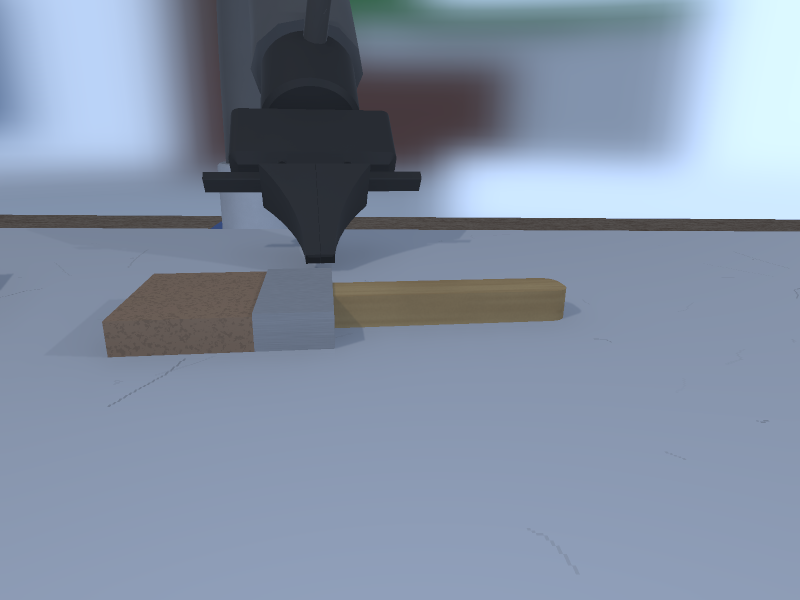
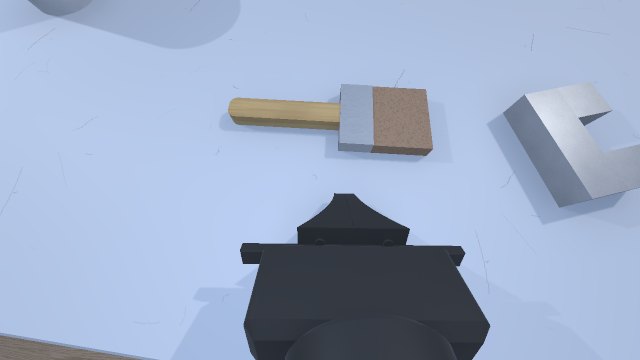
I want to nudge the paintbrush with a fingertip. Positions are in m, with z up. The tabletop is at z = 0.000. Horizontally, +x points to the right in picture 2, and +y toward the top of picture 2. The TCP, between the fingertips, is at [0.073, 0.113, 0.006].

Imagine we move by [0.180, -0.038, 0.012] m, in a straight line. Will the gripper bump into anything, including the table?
No

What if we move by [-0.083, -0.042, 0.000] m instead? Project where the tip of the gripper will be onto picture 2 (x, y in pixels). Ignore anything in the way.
[218, 258]

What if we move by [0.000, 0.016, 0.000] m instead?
[342, 176]

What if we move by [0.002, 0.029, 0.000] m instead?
[345, 160]
